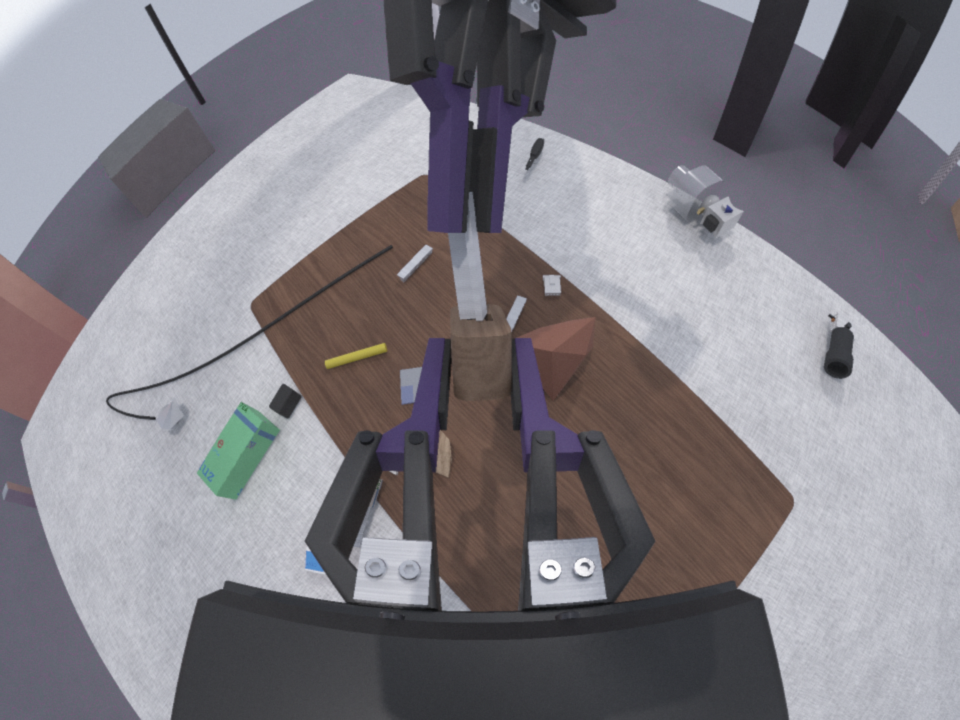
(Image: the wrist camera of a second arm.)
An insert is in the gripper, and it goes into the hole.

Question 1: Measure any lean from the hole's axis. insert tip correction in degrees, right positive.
-5

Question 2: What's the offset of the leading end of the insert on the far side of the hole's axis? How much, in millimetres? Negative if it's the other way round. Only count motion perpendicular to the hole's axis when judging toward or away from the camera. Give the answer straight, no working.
-0.8

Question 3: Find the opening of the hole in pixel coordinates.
[479, 317]

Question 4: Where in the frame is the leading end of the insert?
[473, 316]

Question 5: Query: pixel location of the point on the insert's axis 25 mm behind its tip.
[464, 249]

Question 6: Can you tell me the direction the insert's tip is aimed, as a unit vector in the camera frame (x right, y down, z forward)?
[0.12, 0.91, 0.40]

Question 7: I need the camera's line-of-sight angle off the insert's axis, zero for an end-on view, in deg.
72°

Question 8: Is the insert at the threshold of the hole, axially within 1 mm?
Yes

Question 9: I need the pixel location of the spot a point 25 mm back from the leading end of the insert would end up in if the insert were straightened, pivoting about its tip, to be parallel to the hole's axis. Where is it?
[470, 248]

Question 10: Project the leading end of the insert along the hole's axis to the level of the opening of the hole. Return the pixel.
[473, 318]
